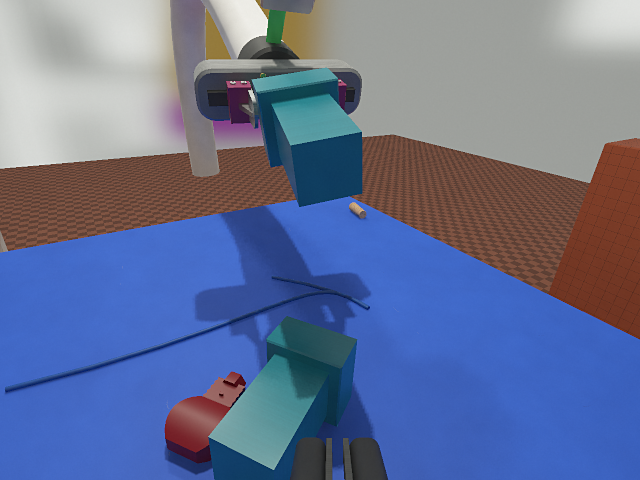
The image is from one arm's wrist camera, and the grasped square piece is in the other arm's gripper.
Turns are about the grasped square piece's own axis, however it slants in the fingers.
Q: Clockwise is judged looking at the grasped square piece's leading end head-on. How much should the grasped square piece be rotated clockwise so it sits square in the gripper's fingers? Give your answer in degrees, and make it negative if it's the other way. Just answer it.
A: 8
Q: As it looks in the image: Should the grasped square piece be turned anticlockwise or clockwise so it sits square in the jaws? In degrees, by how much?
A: Clockwise, 8 degrees
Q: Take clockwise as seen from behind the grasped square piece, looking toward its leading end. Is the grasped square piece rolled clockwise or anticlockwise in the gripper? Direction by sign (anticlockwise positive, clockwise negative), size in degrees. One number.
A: -8
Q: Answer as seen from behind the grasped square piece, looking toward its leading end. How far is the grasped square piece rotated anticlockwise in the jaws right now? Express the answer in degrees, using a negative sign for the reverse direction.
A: -8
